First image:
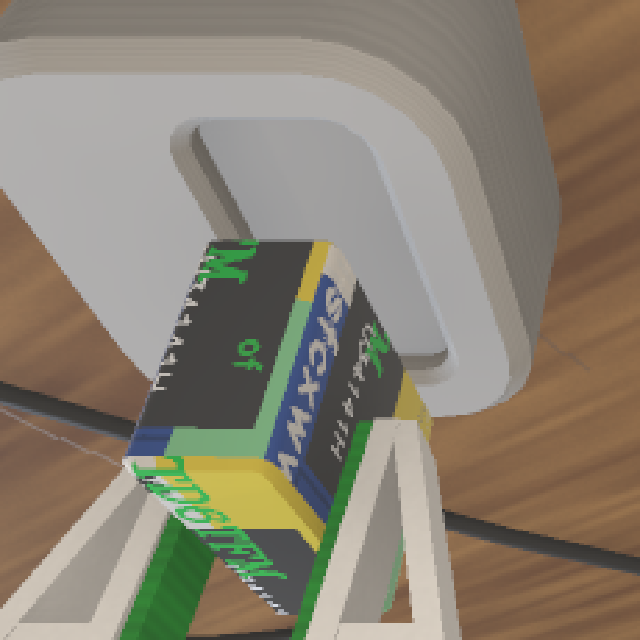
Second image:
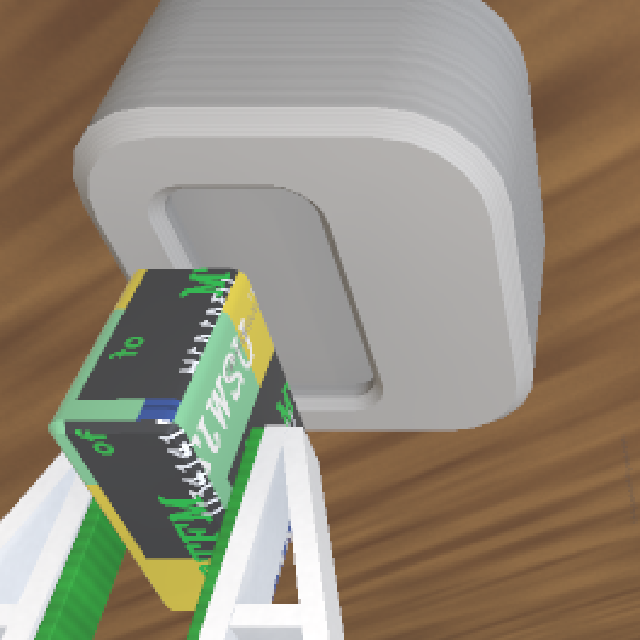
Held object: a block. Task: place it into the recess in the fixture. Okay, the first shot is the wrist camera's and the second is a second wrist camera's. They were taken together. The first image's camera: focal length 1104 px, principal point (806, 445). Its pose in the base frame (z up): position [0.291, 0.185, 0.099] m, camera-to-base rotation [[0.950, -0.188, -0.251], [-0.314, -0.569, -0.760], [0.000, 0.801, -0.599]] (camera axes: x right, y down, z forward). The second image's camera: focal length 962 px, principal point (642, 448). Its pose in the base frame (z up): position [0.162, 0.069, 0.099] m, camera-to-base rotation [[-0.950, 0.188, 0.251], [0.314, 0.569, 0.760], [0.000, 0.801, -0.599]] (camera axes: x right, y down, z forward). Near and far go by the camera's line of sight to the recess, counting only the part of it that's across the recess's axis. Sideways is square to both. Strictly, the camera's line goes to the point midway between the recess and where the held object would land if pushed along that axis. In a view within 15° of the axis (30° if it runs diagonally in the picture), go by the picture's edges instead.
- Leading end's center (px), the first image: (333, 337)
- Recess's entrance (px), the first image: (329, 268)
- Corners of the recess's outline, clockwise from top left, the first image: (169, 128), (355, 128), (454, 378), (308, 378)
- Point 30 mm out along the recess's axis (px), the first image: (230, 538)
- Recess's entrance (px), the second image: (277, 312)
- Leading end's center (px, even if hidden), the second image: (234, 369)
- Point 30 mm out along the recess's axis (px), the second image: (203, 545)
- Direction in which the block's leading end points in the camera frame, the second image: [-0.01, -0.74, 0.67]
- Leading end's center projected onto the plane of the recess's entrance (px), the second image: (254, 311)
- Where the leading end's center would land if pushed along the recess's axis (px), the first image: (357, 270)

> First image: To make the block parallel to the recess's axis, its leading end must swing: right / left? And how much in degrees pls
Right, 2.2 degrees

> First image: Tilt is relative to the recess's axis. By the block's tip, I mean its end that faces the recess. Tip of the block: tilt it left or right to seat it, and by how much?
Right by 2.2°

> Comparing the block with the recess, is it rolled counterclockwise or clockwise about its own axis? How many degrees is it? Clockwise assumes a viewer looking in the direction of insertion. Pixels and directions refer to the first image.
0.0 degrees

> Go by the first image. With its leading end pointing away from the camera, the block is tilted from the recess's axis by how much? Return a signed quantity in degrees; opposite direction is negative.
-5.1

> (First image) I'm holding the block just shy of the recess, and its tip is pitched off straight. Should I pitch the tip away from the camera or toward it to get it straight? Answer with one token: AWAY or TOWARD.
AWAY

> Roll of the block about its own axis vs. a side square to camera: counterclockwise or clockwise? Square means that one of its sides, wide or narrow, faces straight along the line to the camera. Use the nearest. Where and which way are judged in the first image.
Counterclockwise

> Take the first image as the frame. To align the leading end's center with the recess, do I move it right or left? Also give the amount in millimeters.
Left, 2 mm

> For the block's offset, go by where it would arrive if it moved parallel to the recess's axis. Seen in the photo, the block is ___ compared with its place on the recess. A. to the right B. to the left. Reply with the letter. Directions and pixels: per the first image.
A
